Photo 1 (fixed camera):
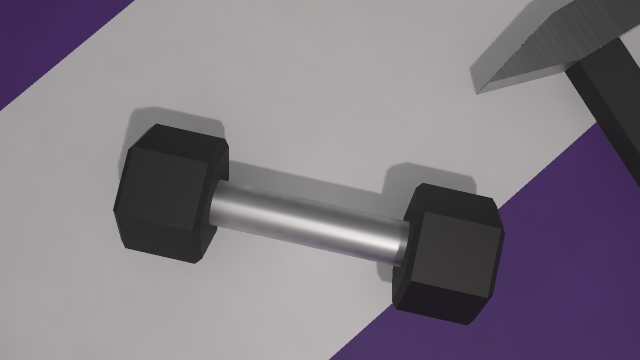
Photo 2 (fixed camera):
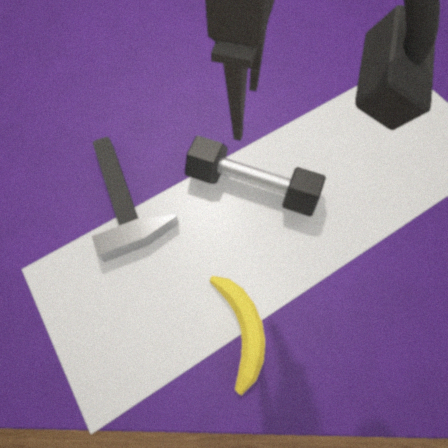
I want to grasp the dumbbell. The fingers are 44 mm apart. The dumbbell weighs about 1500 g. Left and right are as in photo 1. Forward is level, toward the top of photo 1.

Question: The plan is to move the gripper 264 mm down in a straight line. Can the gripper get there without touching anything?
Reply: No.
